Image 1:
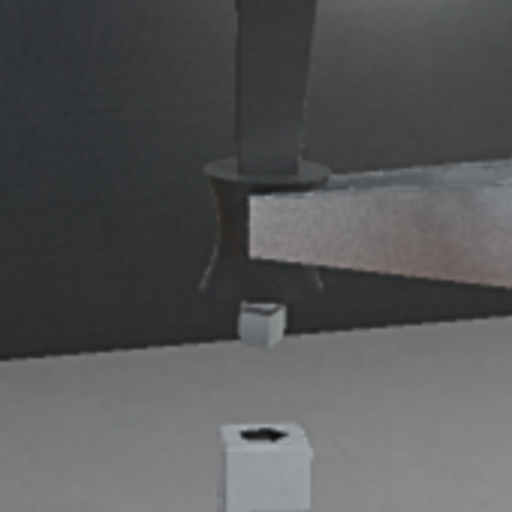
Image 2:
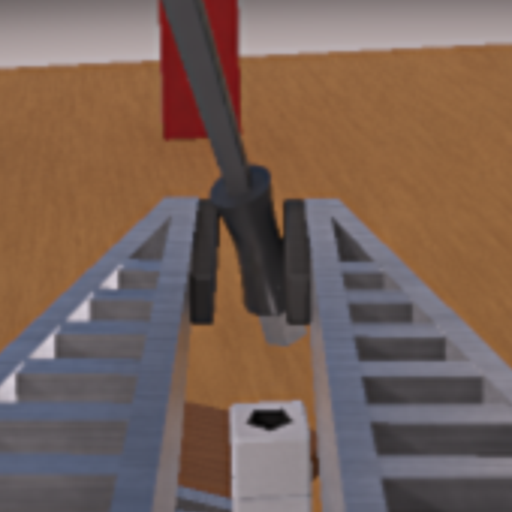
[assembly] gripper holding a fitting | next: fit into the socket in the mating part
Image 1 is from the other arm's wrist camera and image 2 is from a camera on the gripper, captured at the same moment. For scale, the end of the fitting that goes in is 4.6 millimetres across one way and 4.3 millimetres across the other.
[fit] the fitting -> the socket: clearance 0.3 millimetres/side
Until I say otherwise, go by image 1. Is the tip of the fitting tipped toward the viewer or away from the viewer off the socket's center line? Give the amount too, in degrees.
15° away
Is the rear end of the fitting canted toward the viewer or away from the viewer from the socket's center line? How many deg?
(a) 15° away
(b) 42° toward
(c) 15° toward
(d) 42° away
c
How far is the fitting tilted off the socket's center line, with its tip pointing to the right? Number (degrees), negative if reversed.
-2
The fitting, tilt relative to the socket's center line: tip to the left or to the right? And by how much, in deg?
2° left
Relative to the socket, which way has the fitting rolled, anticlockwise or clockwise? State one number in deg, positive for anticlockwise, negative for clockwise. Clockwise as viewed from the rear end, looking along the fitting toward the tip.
-3
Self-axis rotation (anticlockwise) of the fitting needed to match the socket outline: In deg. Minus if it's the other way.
+3
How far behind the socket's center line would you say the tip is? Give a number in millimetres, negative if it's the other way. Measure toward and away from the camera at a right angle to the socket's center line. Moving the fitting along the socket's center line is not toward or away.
+2.1
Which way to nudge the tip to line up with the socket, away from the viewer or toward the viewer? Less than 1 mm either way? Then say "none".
toward
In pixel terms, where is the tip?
x=259, y=338
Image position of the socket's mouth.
x=262, y=434
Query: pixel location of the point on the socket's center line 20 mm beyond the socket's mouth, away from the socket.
x=263, y=237
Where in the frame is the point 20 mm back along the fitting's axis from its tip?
x=268, y=150
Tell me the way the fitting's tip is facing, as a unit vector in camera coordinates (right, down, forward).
[-0.05, 0.89, 0.46]
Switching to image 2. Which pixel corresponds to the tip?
x=287, y=336
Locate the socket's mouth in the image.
x=269, y=419
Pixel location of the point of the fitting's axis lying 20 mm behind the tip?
x=235, y=168
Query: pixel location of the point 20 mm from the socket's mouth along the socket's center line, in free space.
x=265, y=245
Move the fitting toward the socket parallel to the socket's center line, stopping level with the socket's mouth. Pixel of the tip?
x=289, y=417
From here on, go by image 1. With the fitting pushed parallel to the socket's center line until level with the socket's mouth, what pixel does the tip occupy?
x=259, y=428
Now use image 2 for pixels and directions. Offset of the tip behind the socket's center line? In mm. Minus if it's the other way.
+0.2
